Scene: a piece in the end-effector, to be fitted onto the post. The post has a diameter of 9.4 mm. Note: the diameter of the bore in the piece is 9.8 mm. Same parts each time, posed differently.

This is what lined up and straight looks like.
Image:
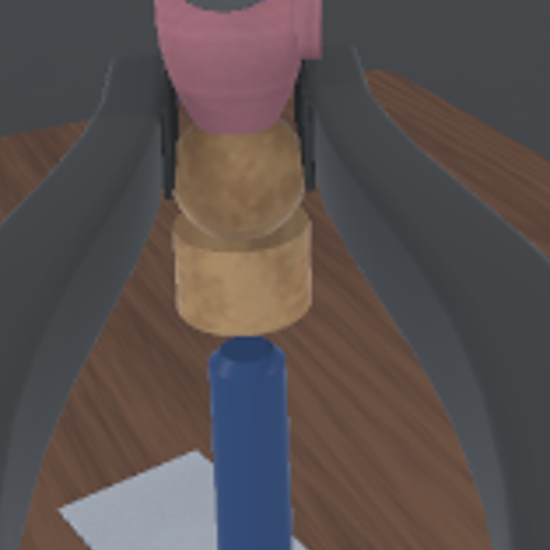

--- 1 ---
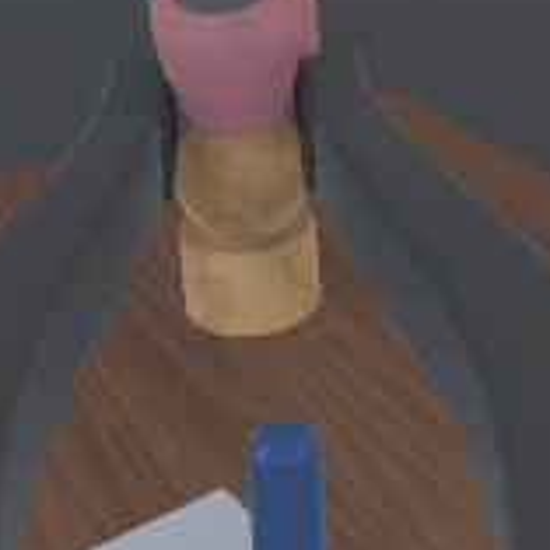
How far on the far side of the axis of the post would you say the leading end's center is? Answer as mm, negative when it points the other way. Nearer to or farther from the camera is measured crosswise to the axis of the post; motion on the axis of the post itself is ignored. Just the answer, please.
-5.4
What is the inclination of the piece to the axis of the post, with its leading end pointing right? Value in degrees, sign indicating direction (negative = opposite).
1.6
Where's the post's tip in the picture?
[281, 433]

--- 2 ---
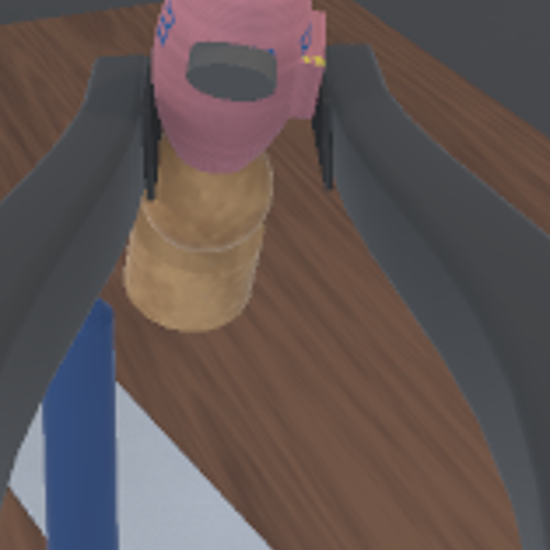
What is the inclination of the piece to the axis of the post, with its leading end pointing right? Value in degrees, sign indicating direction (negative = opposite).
-7.2
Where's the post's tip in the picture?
[76, 305]

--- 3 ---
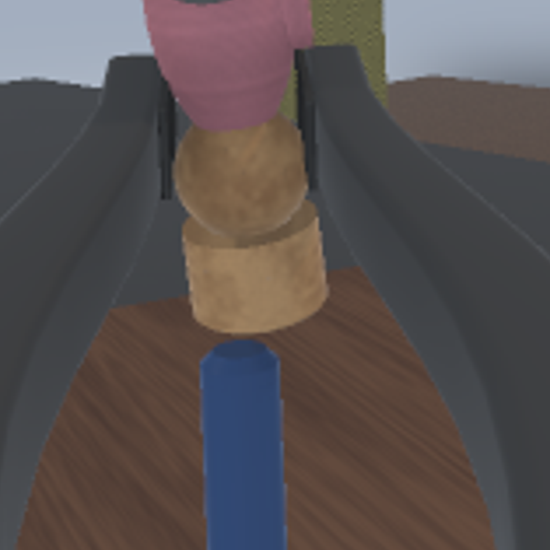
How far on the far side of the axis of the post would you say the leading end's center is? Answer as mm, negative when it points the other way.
2.6
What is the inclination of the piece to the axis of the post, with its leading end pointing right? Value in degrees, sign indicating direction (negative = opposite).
5.0
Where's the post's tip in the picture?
[239, 349]

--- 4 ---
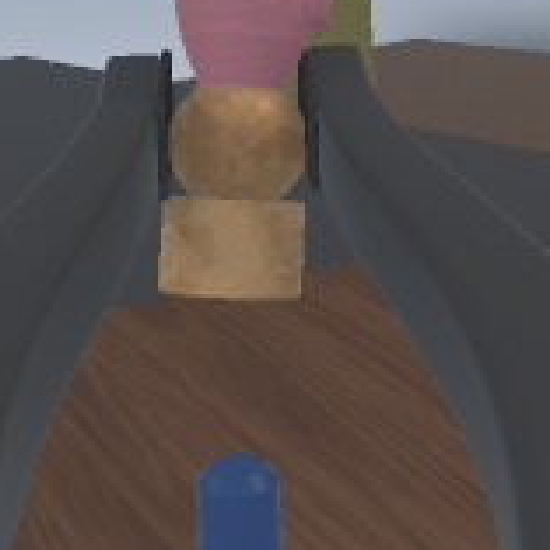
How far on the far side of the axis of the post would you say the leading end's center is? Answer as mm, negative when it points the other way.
0.1
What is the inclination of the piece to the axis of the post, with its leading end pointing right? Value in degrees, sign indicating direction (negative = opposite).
-6.0
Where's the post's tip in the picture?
[236, 465]
